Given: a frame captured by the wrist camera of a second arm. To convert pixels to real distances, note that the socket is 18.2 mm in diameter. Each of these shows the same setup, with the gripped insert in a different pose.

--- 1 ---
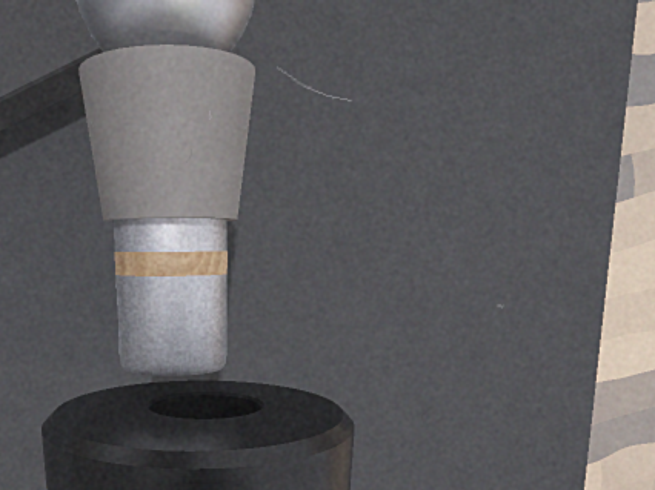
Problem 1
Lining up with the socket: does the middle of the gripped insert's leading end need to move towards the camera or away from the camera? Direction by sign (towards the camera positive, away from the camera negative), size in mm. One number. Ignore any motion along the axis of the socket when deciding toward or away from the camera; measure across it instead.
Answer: 4.3

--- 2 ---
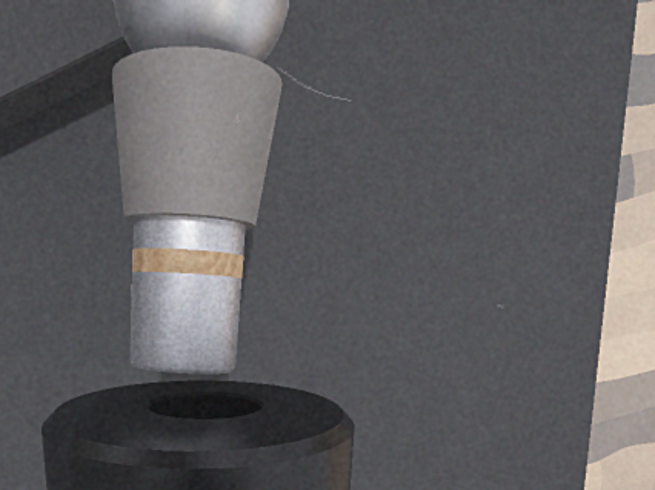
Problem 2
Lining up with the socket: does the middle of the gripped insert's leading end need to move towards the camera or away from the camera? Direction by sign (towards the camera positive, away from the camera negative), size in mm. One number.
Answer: 4.5

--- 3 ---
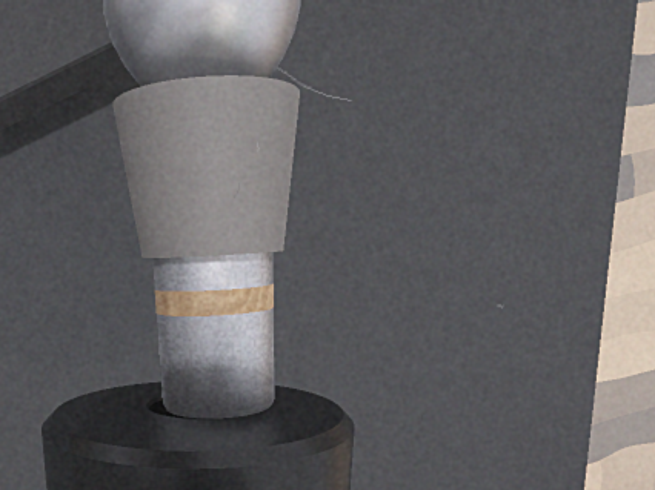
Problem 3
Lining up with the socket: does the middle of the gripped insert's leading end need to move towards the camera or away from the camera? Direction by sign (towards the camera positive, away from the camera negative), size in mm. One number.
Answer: -2.6

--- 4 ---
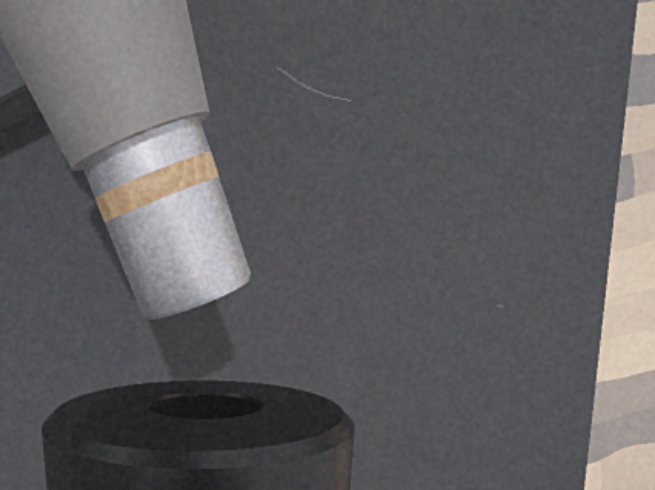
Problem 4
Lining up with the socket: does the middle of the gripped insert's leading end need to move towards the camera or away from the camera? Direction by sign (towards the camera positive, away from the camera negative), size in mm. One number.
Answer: -1.4

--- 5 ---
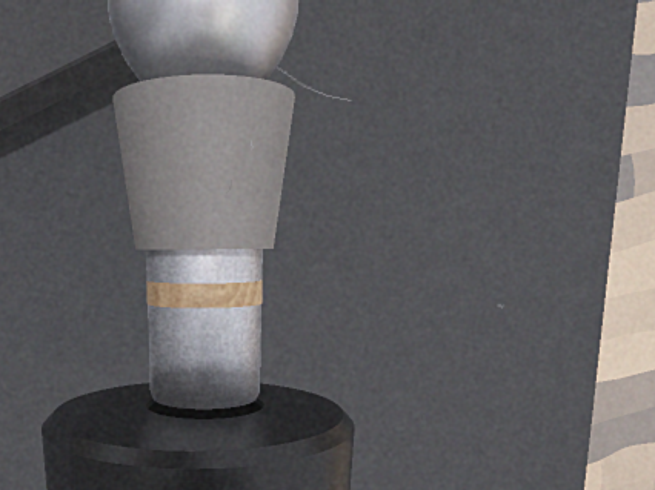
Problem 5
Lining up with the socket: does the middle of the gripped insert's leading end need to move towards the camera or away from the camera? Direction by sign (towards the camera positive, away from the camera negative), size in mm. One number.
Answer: 0.0

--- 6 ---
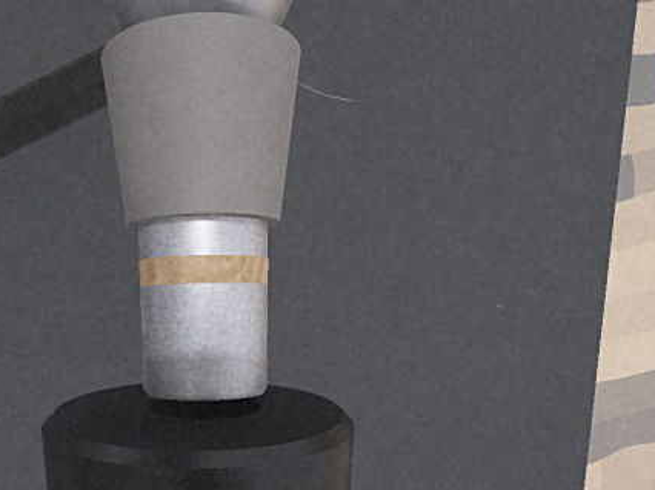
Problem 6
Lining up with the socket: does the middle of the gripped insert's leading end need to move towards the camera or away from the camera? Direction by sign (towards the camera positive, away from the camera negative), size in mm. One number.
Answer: -11.2

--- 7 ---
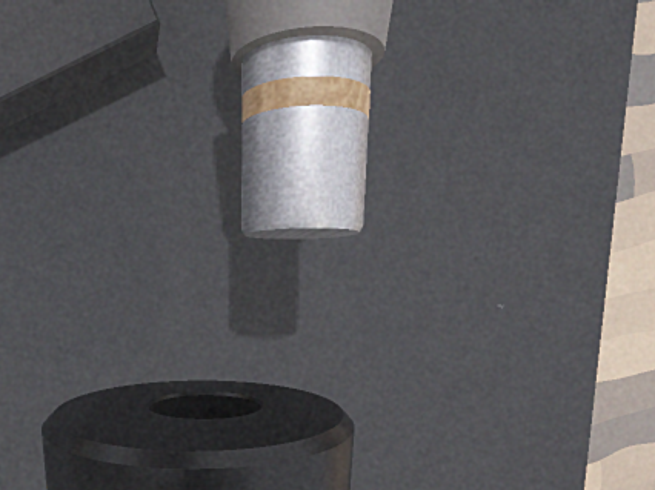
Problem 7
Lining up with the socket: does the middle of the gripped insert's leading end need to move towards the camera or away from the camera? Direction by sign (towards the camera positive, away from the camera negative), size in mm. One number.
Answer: -0.9

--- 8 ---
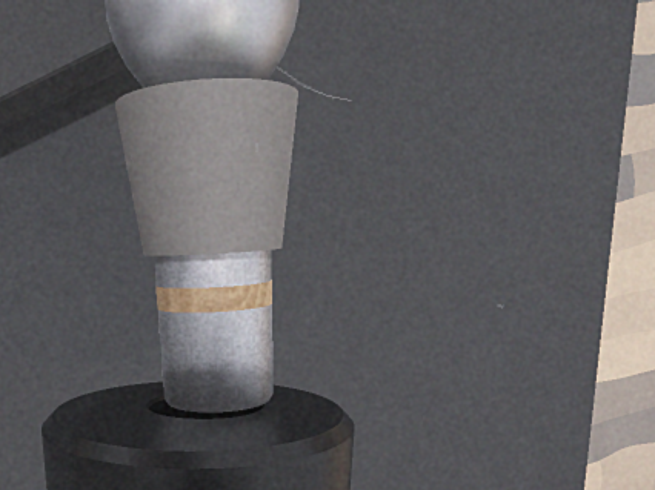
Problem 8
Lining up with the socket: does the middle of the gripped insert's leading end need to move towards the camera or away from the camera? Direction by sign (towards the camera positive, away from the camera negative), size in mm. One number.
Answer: 0.1
